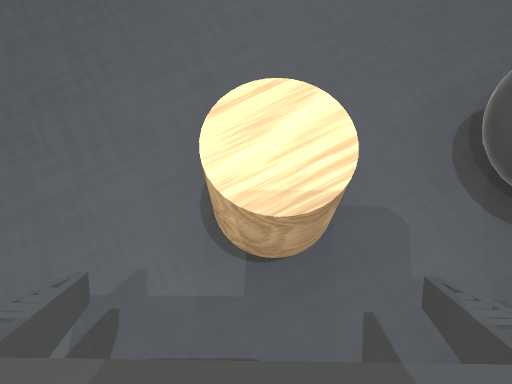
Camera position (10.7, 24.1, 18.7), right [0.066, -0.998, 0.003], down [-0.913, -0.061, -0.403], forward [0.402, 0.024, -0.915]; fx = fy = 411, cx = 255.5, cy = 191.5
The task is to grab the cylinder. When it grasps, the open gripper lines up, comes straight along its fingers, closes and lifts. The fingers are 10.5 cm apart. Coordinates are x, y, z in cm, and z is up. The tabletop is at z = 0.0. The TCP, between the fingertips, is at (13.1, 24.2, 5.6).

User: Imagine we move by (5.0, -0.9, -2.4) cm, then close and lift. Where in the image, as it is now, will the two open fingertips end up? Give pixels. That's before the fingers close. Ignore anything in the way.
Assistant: (159, 179) and (410, 182)

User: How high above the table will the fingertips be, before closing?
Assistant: 3.2 cm

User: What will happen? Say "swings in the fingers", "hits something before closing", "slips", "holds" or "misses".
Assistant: holds
